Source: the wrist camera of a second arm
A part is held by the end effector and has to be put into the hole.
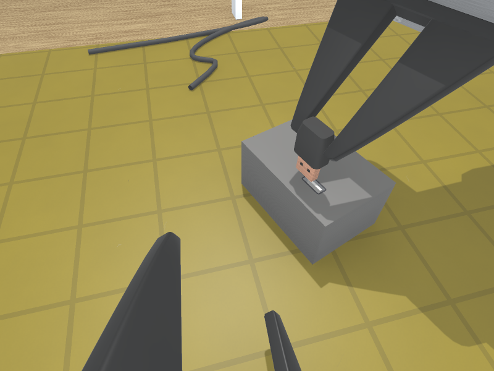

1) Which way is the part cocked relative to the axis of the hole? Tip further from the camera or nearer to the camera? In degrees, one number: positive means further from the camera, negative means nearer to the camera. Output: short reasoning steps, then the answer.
Tip at [306, 173]
30 mm back along its center line: [318, 127]
If it were straight, that would be at [316, 126]
The difference has a component of 1.0 px nearer to the camera
At about 1.41 px/mm, that's 1.0 / 1.41 = 0.7 mm
Its top leans asin(0.7 / 30) = 1° that way, so its tip points further from the camera
=> 1

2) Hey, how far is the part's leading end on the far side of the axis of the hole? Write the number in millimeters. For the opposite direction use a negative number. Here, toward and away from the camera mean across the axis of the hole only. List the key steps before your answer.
Tip at [306, 173], hole at [313, 184]
Gap along the axis ≈ 6.2 mm
Pushed straight in, it lands at [304, 181]
Its miss has a component of 0.8 px further from the camera
Scale that way ≈ 1.4 px/mm
Offset = 0.8 / 1.4 = 0.6 mm
=> 0.6

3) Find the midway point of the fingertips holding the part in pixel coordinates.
[311, 144]

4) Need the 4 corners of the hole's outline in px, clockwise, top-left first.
[302, 178], [309, 174], [325, 189], [318, 193]

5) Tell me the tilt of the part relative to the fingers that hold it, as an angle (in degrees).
46

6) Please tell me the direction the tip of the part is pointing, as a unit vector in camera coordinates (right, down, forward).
[-0.03, 0.64, 0.77]

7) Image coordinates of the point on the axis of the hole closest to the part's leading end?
[315, 175]
